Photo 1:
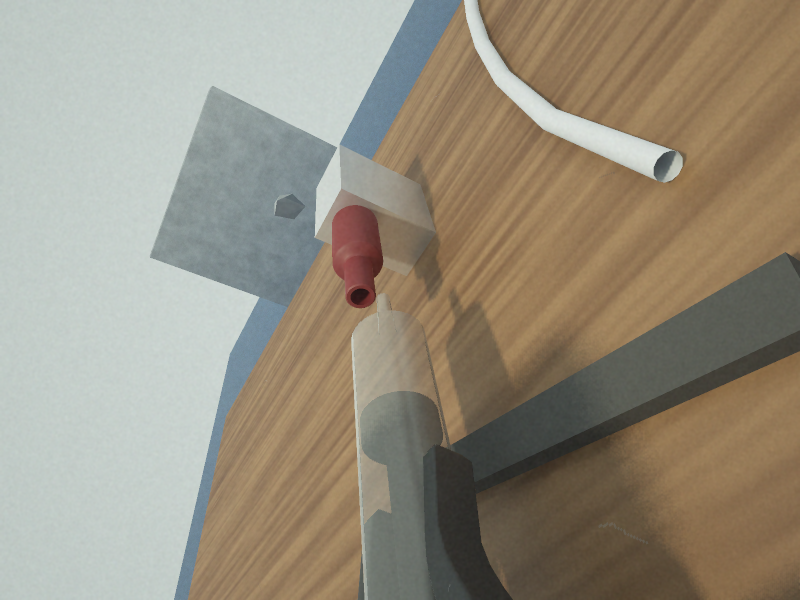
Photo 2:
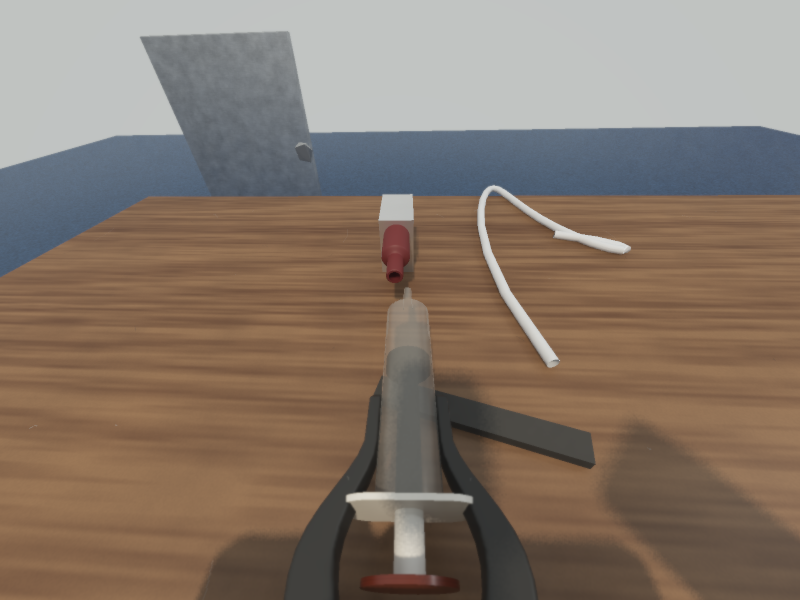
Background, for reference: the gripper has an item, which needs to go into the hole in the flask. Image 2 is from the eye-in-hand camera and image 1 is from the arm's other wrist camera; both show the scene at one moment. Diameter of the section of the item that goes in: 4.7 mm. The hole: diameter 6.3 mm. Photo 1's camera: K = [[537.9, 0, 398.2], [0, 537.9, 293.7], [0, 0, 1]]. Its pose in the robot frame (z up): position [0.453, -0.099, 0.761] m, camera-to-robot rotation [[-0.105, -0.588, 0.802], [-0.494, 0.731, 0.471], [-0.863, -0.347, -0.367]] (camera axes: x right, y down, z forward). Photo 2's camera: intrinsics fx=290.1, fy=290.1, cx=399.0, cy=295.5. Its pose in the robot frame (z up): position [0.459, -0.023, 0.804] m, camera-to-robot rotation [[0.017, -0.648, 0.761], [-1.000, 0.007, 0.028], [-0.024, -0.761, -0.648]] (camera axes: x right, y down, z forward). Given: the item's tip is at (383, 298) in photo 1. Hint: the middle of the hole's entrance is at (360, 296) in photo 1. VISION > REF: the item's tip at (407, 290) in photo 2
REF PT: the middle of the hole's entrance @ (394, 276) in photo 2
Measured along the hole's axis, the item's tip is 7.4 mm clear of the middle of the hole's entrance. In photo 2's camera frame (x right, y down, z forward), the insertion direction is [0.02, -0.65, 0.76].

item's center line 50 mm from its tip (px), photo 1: (402, 437)
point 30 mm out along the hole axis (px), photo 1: (366, 365)
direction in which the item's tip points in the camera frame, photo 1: [-0.10, -0.59, 0.80]
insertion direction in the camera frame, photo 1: [-0.10, -0.59, 0.80]
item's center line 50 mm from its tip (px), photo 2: (408, 370)
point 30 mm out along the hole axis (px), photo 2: (392, 315)
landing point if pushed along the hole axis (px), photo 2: (407, 281)
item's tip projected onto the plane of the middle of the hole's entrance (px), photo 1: (381, 283)
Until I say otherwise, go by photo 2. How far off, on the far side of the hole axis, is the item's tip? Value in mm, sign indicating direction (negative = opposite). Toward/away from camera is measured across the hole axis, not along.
3
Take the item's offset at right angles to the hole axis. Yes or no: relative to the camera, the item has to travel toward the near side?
Yes
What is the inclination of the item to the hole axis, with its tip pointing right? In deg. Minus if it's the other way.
0
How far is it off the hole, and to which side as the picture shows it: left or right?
7 mm to the right
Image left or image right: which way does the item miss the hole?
Image right
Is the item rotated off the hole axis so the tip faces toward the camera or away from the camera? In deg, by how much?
0 deg
